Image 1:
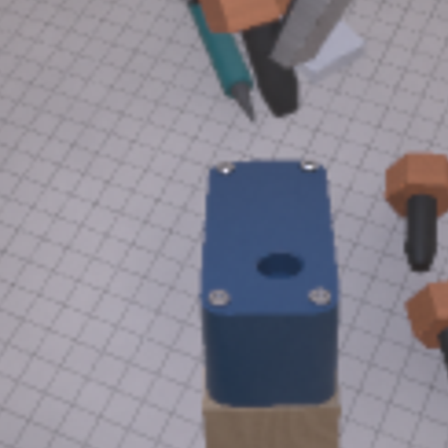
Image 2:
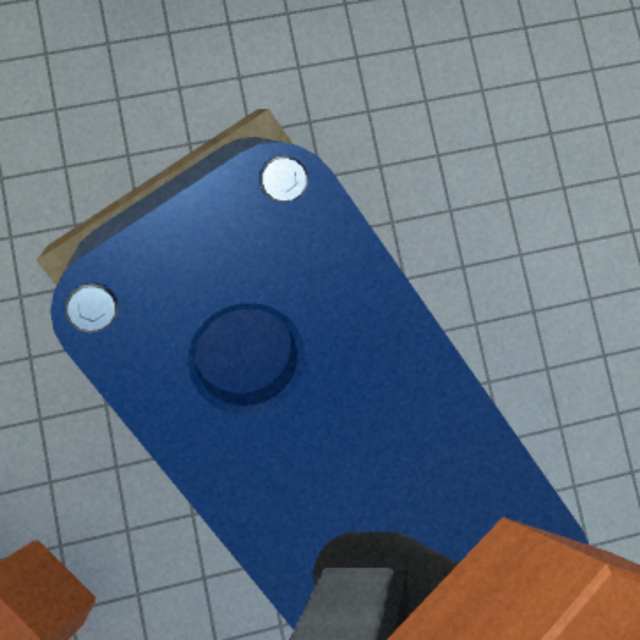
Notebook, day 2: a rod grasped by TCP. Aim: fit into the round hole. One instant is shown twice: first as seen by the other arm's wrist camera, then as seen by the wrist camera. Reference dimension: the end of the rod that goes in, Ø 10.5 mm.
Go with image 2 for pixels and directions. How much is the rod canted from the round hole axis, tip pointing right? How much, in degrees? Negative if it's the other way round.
-20
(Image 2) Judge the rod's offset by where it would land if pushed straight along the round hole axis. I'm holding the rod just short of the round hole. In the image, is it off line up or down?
down
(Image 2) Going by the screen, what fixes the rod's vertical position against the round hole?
Bring it higher
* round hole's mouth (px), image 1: x=279, y=263
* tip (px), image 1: x=286, y=112
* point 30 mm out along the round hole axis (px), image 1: x=278, y=172
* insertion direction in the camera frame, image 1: [0.05, 0.78, 0.63]
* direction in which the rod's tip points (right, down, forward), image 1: [0.32, 0.85, 0.41]
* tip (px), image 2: x=345, y=567
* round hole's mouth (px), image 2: x=247, y=358
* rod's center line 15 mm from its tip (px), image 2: x=431, y=619
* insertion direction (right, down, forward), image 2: [-0.35, -0.10, 0.93]
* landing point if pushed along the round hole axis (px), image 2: x=296, y=456
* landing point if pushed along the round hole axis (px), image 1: x=286, y=234
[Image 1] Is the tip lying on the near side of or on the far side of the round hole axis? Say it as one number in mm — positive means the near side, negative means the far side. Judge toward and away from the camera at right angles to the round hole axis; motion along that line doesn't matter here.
-14.1
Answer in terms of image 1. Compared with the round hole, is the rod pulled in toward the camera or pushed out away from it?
Pushed out
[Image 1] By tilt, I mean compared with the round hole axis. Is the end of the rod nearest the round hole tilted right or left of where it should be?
right
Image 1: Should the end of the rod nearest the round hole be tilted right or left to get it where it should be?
left
